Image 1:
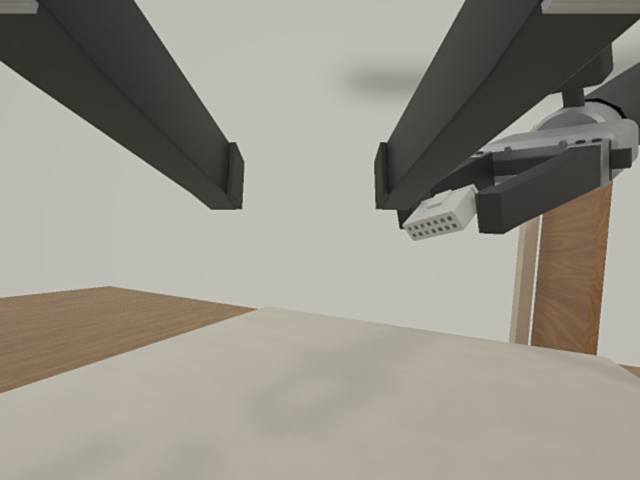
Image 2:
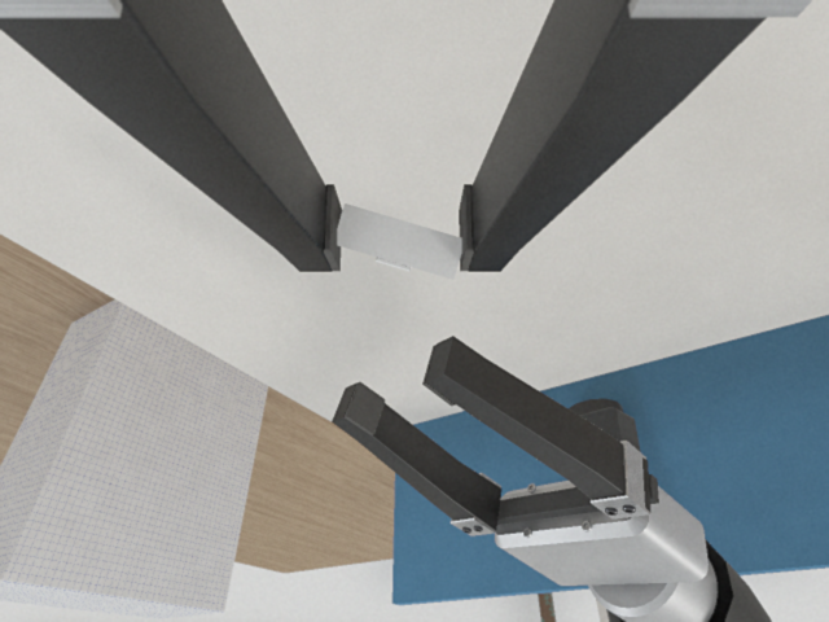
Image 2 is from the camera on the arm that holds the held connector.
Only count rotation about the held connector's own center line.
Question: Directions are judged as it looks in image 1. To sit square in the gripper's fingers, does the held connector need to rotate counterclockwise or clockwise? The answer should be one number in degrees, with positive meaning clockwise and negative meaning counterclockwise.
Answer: 16
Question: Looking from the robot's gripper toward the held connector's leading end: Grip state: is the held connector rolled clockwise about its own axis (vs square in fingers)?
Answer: Yes
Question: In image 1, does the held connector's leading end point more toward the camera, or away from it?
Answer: Toward
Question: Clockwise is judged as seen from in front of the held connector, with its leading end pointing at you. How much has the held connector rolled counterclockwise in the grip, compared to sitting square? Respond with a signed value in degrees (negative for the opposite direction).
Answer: 16
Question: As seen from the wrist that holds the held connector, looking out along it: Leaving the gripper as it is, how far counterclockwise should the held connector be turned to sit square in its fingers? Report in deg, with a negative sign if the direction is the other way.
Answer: 16
